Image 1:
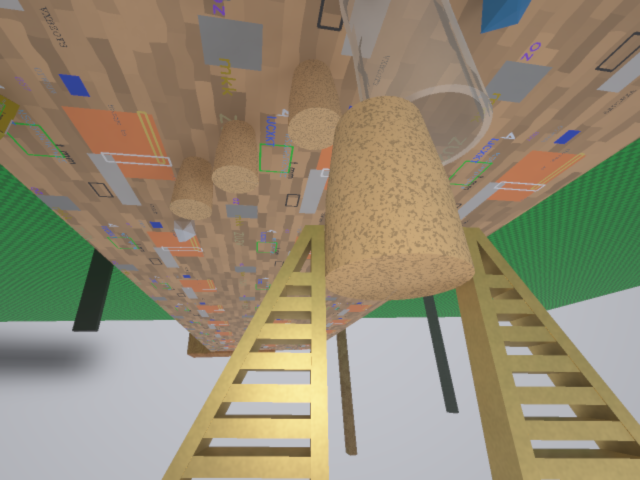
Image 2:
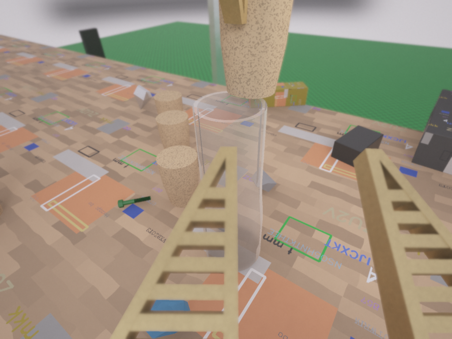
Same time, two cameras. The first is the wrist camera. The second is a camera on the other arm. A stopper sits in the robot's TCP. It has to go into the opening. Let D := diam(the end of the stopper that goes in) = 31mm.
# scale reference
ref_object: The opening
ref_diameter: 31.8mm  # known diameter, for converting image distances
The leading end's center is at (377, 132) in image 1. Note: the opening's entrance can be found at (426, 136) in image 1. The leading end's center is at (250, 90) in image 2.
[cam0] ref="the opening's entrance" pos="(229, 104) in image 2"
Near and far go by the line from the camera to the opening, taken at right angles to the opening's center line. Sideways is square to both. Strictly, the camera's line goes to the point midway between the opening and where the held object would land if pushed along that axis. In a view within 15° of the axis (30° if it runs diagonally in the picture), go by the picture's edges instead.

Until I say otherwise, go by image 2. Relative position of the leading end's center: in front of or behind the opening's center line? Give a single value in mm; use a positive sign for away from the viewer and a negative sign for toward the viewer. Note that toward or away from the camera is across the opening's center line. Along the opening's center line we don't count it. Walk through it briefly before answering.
Image 2: leading end at (250, 90), opening at (229, 104)
Image 1: leading end at (377, 132), opening at (426, 136)
Let g be the gap along the axis, d the offset away from image 2's camera, and s the offset to the right in image 2
s ≈ 10.6 mm
In image 2 it looks 7.3 mm out along the axis: 0.91 g + 0.41 d - 0.02 s = 7.3
In image 1 it looks -12.4 mm across the axis (right is positive): -1.0 d + 0.1 s = -12.4
Solving: g = 2.2 mm, d = 13.5 mm
So: 13.5
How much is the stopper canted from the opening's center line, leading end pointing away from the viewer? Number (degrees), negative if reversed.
-3
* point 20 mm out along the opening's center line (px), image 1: (441, 190)
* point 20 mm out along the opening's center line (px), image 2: (228, 62)
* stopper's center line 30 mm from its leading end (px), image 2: (254, 25)
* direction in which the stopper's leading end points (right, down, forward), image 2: [0.00, 0.83, 0.56]
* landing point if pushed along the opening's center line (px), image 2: (250, 94)
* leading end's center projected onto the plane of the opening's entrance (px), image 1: (376, 127)
